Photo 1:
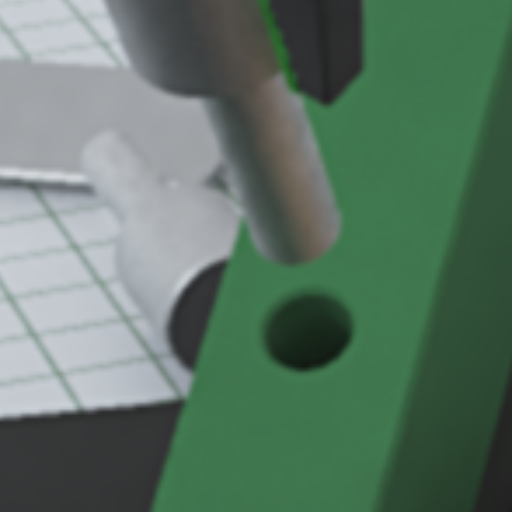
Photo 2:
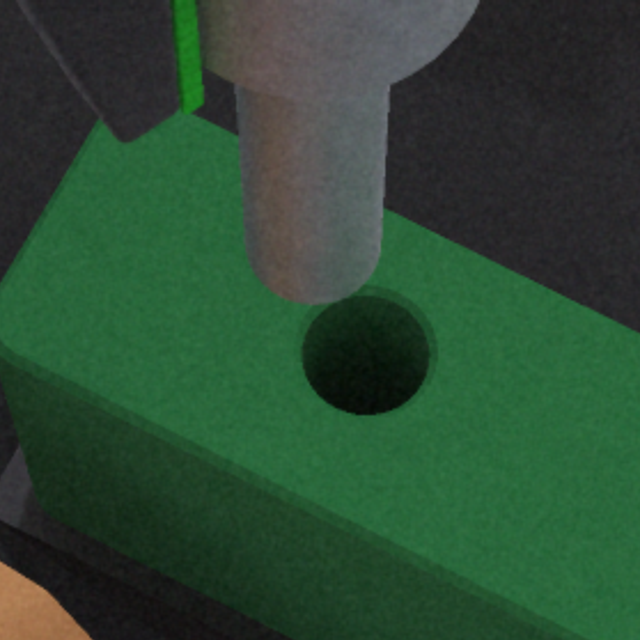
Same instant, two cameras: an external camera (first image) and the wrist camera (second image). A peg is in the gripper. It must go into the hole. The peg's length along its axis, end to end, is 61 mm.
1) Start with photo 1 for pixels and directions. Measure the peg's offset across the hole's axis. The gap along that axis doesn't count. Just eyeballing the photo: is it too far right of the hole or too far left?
It's too far right.

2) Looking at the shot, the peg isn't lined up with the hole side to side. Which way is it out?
Right

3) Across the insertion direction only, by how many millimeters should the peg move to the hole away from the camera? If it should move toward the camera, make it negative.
+4.1 mm
